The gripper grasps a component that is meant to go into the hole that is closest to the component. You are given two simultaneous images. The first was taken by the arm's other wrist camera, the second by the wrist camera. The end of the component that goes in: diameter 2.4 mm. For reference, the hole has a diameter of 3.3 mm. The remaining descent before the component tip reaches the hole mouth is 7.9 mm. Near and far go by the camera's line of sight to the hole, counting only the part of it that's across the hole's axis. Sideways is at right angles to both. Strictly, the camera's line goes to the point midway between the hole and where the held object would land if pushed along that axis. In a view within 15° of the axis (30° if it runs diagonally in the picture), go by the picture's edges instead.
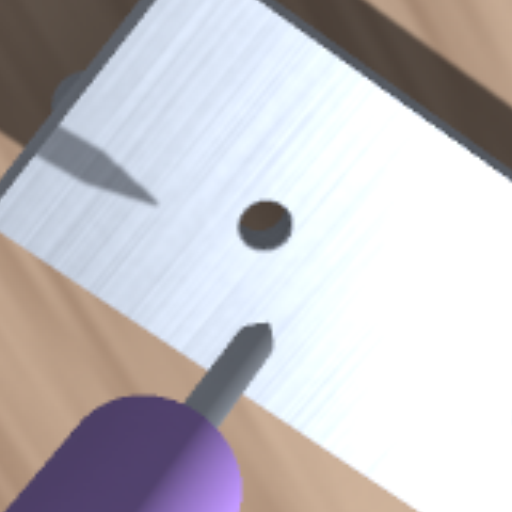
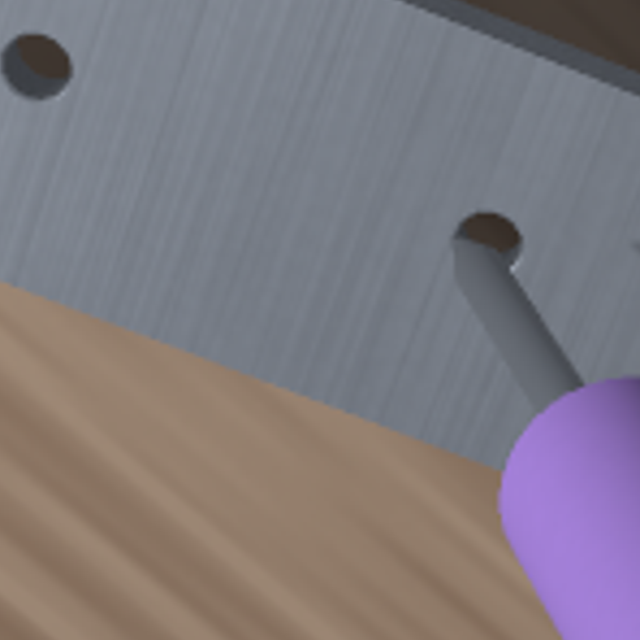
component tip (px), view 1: (267, 325)
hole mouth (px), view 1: (265, 226)
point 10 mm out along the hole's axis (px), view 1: (283, 290)
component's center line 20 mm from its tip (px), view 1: (186, 435)
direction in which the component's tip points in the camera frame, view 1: [0.33, -0.35, 0.87]
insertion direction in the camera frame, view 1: [0.00, -0.47, 0.88]
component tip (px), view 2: (460, 240)
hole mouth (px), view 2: (488, 244)
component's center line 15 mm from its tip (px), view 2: (540, 367)
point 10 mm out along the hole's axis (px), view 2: (463, 323)
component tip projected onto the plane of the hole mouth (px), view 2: (480, 181)
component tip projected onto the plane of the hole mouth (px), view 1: (253, 273)

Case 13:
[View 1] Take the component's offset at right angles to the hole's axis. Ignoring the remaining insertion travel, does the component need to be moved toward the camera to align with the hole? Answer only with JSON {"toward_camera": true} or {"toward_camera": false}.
{"toward_camera": true}

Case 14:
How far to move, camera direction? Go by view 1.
3 mm toward the camera.

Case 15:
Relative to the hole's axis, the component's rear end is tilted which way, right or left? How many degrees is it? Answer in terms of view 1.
17° left

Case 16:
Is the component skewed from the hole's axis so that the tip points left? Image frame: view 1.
no

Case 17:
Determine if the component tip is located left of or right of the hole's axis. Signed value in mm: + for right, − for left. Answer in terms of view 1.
-1

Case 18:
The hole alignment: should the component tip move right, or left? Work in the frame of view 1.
right

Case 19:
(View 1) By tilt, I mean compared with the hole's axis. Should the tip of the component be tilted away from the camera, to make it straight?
No

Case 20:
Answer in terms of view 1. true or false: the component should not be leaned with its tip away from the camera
true
